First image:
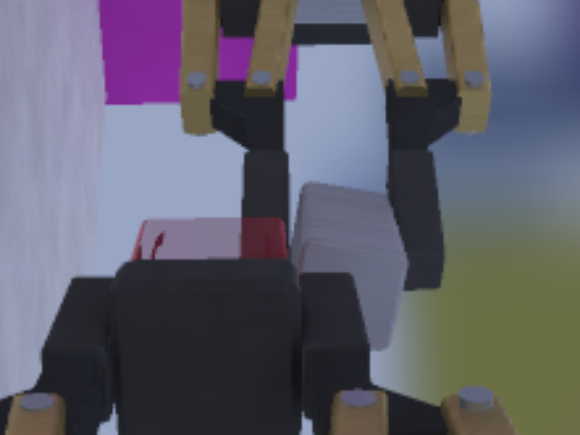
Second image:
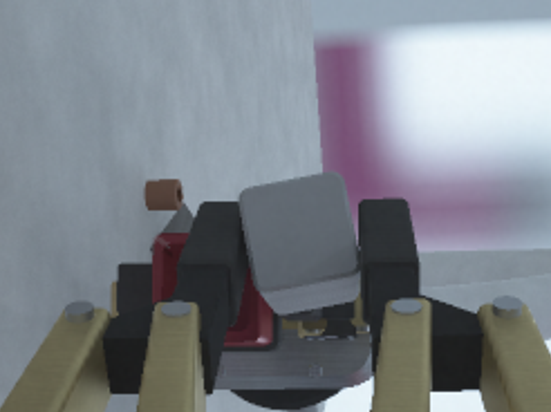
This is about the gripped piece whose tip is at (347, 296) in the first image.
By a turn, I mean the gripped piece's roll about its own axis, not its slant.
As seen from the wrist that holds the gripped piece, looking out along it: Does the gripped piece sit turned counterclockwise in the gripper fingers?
Yes
